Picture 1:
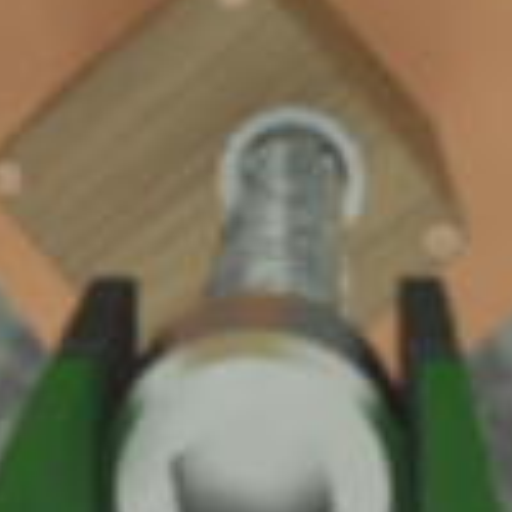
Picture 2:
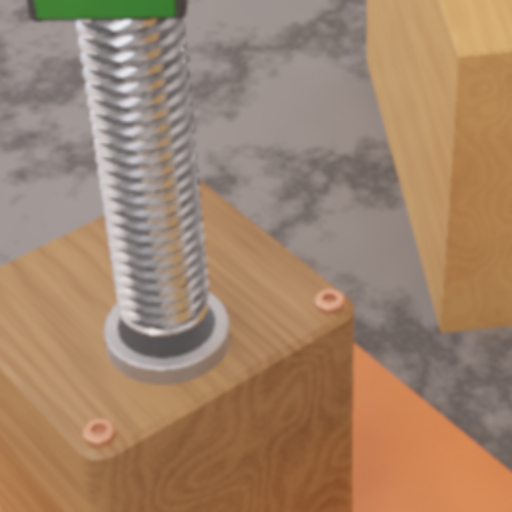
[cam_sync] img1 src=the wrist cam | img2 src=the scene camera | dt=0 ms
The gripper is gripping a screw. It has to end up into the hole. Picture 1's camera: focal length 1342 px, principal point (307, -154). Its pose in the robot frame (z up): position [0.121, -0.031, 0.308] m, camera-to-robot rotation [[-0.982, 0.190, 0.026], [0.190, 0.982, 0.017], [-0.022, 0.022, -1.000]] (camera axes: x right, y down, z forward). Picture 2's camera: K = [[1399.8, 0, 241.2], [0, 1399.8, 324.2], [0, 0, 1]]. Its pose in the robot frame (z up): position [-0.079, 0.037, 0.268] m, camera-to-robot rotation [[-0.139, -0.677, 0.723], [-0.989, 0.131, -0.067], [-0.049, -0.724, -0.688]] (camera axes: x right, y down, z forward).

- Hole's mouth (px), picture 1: (291, 180)
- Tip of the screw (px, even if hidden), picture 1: (290, 188)
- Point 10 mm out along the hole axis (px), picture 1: (289, 196)
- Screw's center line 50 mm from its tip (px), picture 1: (278, 284)
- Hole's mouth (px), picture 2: (166, 323)
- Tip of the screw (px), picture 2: (164, 306)
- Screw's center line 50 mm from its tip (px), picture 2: (141, 111)
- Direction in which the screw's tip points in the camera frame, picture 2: [0.05, 0.72, 0.69]
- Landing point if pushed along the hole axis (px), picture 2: (166, 323)
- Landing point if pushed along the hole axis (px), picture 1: (291, 180)
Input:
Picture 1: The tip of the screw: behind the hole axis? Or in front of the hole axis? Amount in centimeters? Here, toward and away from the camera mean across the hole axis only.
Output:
0.0 cm
